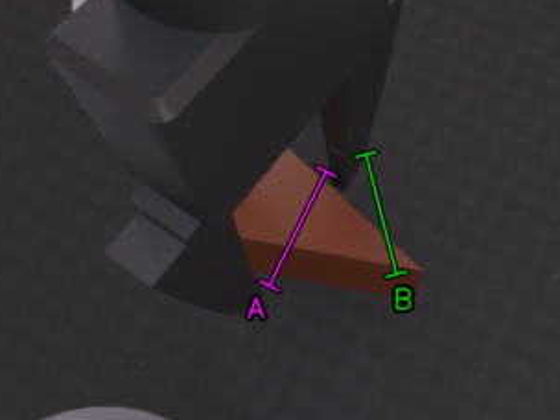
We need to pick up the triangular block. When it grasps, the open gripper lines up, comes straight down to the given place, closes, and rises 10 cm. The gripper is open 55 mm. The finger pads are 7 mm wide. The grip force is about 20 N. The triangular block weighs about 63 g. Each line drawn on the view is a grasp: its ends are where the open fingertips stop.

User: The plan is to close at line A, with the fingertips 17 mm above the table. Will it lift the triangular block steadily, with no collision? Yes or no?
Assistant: Yes
